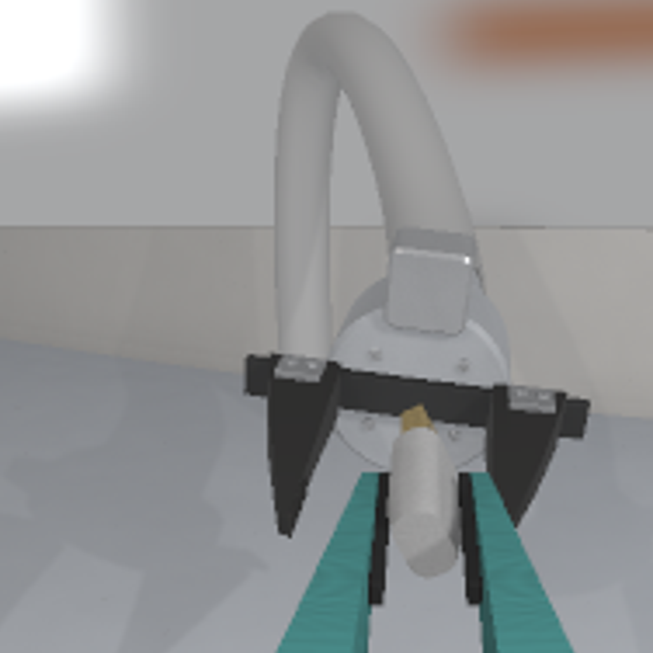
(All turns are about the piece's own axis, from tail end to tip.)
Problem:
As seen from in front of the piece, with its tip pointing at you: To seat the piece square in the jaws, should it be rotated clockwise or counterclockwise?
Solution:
Counterclockwise
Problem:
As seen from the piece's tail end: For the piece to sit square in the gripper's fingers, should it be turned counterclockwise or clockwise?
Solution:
Clockwise
